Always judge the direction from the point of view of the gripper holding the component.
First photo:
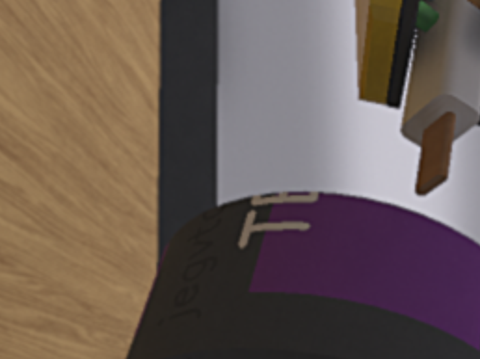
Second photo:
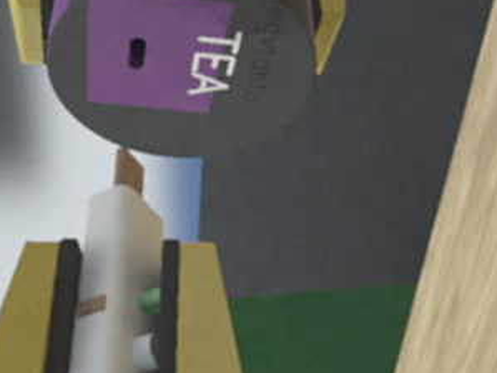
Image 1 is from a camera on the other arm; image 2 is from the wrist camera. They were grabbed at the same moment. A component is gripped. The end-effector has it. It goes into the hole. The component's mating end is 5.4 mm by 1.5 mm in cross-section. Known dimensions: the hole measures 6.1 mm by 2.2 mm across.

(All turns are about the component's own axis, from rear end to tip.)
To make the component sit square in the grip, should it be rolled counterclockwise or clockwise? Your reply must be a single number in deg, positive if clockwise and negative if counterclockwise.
+29
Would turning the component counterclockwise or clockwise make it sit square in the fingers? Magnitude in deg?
Clockwise, 29°
